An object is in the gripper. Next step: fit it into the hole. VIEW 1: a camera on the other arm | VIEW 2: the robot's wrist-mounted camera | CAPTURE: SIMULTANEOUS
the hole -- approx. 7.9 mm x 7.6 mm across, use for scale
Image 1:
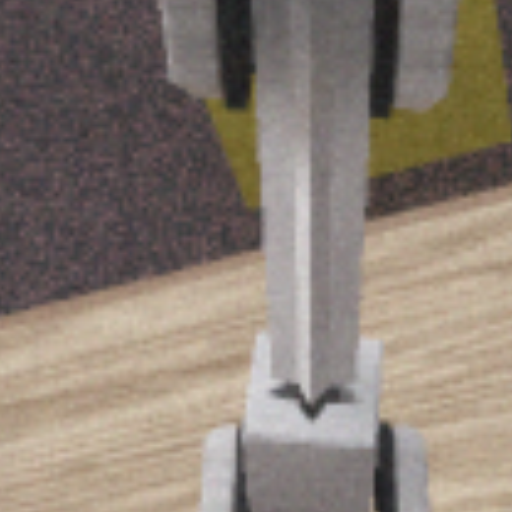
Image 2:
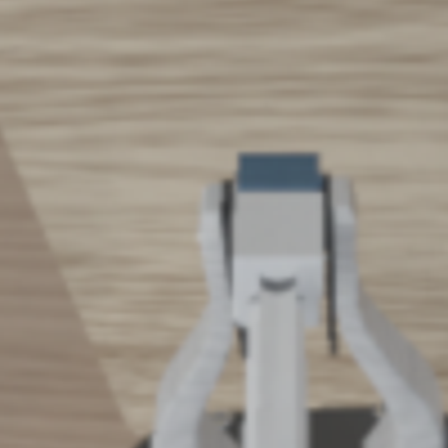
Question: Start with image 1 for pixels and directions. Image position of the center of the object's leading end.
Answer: x=315, y=369
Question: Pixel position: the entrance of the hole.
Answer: x=314, y=385
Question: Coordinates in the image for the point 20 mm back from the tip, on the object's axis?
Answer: x=314, y=201
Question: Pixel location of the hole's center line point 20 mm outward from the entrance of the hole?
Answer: x=314, y=223
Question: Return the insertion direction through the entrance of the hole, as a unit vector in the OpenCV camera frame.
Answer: [0.00, 0.57, 0.82]
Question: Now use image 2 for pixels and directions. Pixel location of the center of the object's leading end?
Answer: x=277, y=306
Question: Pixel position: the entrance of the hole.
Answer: x=277, y=295
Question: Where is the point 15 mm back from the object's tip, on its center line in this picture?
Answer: x=276, y=392
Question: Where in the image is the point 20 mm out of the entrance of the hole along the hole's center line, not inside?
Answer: x=276, y=411
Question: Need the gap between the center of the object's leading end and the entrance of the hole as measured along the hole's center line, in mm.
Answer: 2
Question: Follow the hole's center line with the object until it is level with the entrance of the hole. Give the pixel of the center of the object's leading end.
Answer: x=277, y=295
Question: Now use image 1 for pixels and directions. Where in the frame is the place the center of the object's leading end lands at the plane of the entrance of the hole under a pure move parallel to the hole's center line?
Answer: x=315, y=384
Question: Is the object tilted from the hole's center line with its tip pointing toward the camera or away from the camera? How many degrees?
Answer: 0°
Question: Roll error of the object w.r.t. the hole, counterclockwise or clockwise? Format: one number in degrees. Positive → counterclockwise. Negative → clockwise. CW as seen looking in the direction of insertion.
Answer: 0
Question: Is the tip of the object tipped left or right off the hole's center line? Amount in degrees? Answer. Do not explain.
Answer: 0°
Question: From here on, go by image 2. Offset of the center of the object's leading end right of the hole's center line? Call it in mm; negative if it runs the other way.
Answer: 0
